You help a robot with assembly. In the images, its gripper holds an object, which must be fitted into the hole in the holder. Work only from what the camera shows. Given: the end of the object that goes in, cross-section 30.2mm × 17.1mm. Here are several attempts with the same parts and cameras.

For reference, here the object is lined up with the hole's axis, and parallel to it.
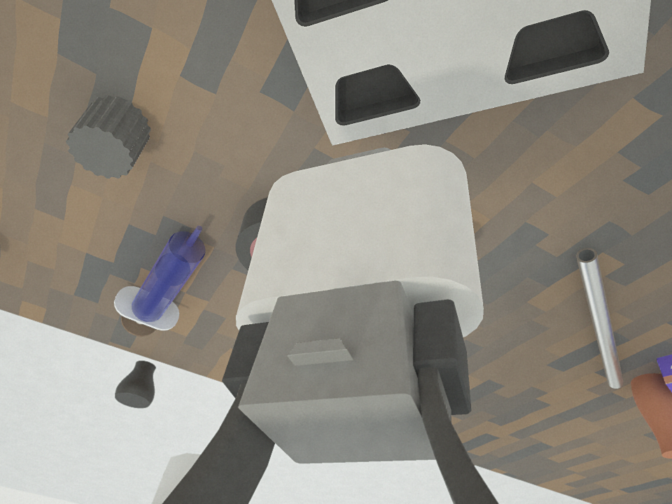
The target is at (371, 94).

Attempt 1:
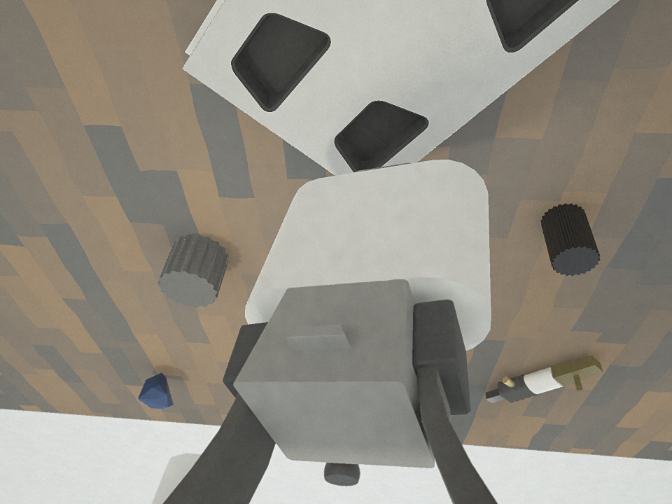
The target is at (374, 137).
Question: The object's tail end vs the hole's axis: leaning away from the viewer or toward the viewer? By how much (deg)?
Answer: 5° toward
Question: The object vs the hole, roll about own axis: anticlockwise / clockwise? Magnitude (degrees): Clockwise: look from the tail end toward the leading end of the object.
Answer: 32° clockwise
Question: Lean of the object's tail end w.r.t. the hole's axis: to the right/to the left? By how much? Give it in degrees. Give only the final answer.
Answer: 6° left
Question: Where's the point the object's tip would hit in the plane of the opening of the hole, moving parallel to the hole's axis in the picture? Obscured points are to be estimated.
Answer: (390, 152)
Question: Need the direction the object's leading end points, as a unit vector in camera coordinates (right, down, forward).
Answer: [0.20, -0.67, 0.71]
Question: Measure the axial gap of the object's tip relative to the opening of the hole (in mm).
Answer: 19

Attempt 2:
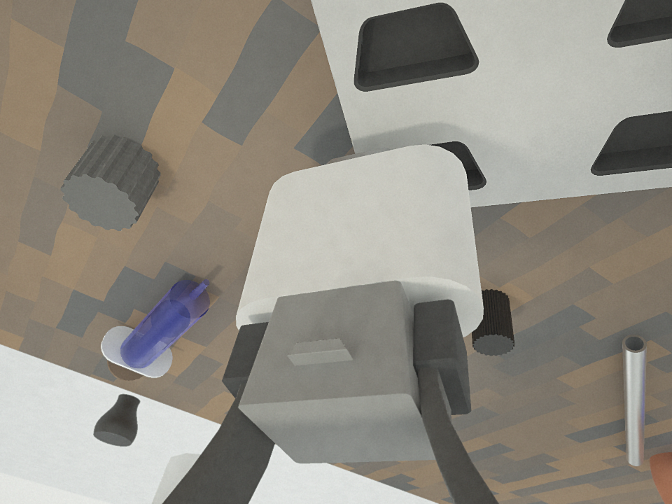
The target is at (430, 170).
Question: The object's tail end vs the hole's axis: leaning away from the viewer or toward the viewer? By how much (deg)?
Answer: 0°
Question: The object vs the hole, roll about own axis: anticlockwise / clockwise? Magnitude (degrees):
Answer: 4° anticlockwise
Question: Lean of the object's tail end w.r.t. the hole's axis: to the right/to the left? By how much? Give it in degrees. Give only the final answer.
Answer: 2° right
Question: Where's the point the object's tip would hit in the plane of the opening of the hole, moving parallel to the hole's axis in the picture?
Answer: (366, 164)
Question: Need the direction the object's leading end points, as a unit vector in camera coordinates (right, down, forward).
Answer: [0.09, -0.74, 0.66]
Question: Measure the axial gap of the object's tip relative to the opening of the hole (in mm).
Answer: 5

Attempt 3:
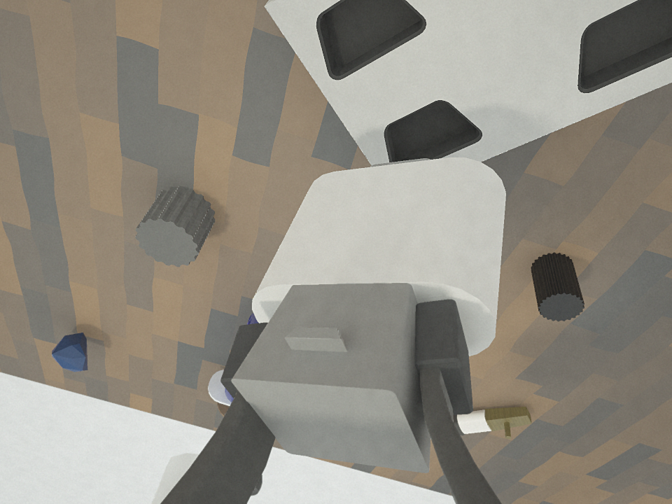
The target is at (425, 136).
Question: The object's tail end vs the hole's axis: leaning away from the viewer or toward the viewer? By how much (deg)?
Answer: 2° away
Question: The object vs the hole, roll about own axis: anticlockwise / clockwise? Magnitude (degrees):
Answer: 15° clockwise
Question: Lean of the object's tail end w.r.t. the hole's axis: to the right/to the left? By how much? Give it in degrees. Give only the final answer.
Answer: 7° left
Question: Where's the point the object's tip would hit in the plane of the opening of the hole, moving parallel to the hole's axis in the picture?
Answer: (408, 146)
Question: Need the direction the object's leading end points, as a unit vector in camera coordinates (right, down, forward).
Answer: [0.28, -0.69, 0.67]
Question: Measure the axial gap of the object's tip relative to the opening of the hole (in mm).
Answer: 21

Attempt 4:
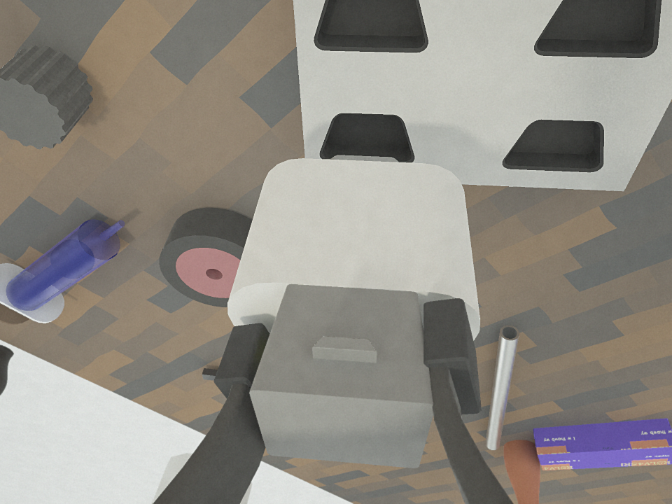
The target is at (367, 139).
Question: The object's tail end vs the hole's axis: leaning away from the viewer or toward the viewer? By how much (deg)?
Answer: 0°
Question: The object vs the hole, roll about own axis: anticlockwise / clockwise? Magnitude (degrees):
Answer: 0°
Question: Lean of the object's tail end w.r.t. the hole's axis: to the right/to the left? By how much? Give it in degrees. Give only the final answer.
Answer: 0°
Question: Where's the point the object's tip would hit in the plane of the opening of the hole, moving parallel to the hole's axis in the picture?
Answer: (367, 139)
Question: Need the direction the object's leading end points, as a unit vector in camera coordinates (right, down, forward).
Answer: [0.09, -0.73, 0.68]
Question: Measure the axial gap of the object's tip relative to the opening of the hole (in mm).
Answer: 20

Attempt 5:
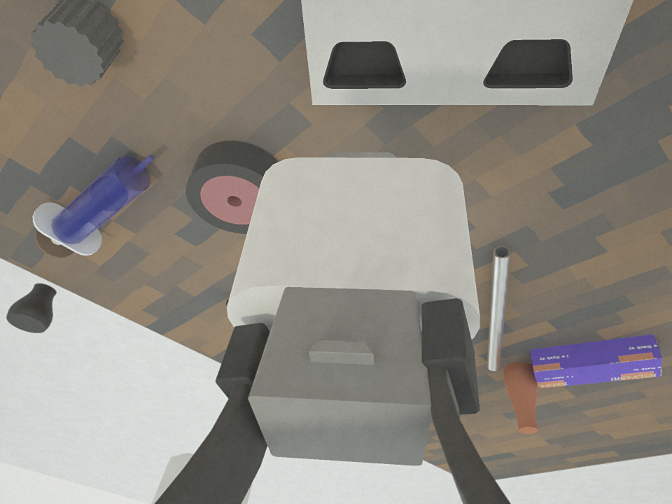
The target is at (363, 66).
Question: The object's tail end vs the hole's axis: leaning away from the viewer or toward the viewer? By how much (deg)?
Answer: 2° toward
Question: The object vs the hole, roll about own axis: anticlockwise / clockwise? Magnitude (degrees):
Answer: 0°
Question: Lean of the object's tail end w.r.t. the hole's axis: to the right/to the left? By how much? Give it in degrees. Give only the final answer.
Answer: 0°
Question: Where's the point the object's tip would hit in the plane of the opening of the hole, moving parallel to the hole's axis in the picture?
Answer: (370, 65)
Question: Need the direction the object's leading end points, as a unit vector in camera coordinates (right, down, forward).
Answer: [0.08, -0.75, 0.66]
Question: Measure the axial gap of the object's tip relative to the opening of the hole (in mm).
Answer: 61

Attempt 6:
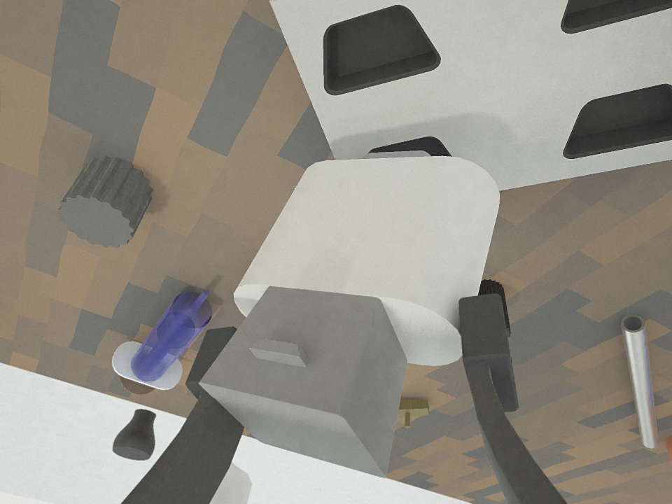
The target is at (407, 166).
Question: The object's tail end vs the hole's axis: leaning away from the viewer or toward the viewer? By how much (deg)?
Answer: 3° away
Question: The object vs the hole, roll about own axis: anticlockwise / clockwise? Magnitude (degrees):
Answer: 0°
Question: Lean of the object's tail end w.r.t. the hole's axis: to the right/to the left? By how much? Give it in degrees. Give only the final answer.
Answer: 16° left
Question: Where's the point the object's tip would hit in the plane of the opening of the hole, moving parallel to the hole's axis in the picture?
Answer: (402, 151)
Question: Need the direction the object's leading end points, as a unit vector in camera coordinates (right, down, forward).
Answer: [0.35, -0.75, 0.56]
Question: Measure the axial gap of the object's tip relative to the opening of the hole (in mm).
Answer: 11

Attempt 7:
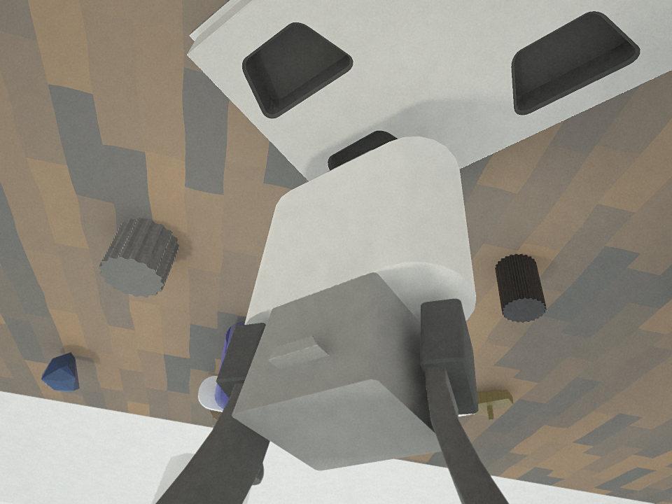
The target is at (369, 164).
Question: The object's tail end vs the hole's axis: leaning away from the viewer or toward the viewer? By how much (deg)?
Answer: 2° toward
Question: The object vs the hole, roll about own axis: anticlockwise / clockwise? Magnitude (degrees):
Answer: 3° clockwise
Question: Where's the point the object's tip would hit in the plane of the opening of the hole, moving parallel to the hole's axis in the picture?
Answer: (365, 158)
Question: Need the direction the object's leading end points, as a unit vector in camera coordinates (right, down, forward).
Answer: [0.09, -0.72, 0.69]
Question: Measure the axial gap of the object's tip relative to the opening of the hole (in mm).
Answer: 10
